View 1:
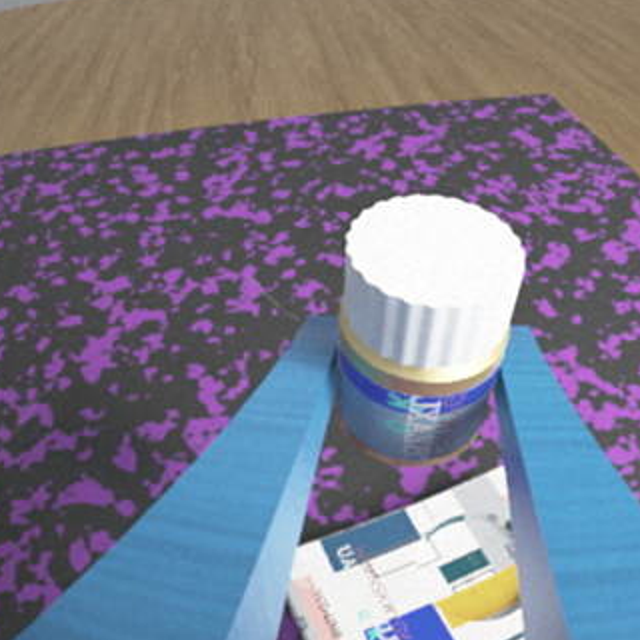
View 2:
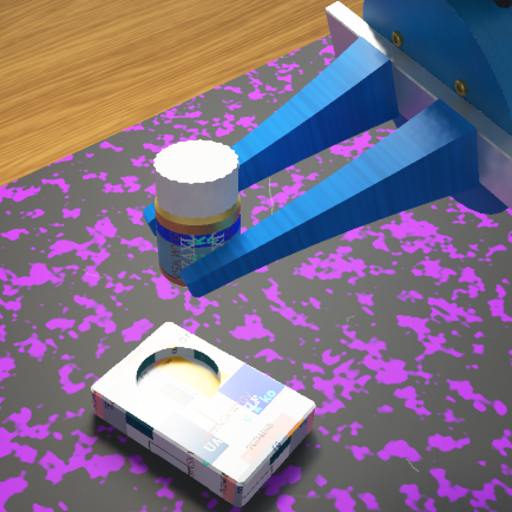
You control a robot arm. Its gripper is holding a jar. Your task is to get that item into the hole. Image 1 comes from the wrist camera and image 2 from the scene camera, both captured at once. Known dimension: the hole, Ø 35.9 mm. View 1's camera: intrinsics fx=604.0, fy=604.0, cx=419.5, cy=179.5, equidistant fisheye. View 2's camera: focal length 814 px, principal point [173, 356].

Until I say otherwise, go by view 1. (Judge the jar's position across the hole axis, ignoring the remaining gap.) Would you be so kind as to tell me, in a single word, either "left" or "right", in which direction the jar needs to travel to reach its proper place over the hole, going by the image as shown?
right
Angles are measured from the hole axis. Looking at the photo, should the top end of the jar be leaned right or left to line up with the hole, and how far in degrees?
Left, 4°
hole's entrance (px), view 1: [478, 565]
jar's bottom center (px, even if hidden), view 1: [409, 411]
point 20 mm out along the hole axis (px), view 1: [487, 538]
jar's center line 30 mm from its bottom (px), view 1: [428, 295]
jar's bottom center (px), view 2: [199, 267]
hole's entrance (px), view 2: [178, 377]
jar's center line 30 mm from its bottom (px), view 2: [196, 189]
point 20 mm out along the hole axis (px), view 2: [177, 344]
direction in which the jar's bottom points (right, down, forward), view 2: [0.05, 0.73, 0.68]
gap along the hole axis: 77.1 mm
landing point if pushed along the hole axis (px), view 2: [199, 414]
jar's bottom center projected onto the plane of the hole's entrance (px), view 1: [402, 563]
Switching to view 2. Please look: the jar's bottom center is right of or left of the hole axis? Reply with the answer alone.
right
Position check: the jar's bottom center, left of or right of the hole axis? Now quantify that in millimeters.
right, 8.4 mm
